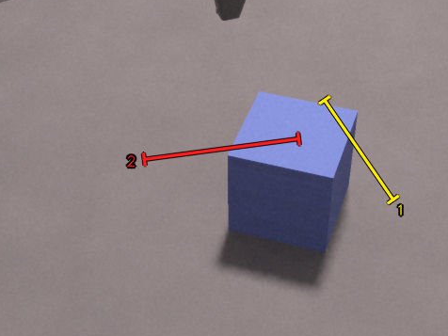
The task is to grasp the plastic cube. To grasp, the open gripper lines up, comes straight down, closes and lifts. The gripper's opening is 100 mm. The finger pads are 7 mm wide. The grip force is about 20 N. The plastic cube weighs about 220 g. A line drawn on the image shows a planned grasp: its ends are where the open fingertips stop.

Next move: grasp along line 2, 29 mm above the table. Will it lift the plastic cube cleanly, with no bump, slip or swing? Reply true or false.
false
